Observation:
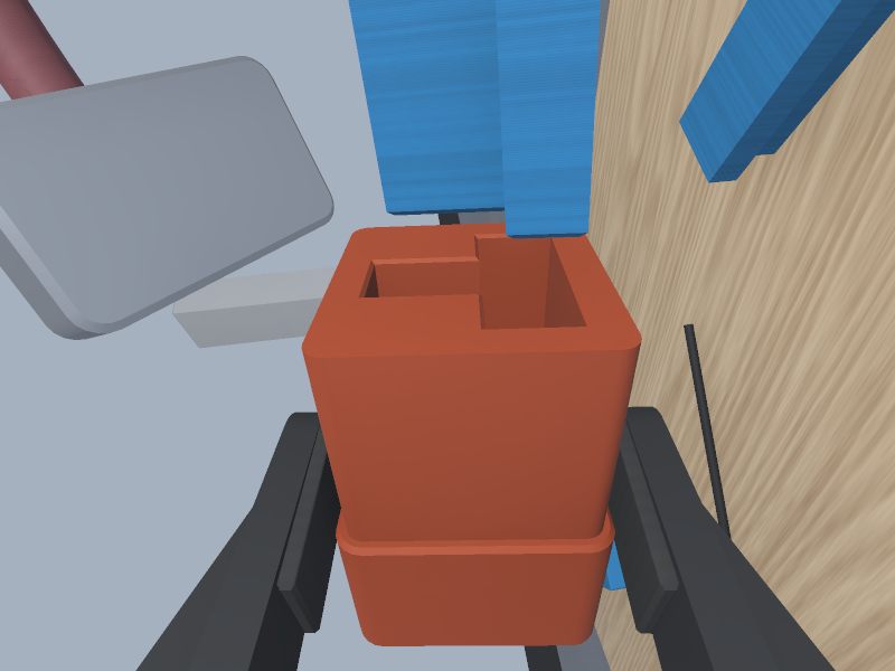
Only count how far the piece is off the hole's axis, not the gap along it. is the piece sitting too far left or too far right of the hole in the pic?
too far right

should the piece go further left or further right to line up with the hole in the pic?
further left

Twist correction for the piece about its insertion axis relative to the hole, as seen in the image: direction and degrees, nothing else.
counterclockwise 9°

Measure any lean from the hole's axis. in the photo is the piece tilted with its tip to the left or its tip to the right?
right

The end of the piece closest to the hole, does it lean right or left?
It leans right.

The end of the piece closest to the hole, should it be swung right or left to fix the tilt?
It should be swung left.
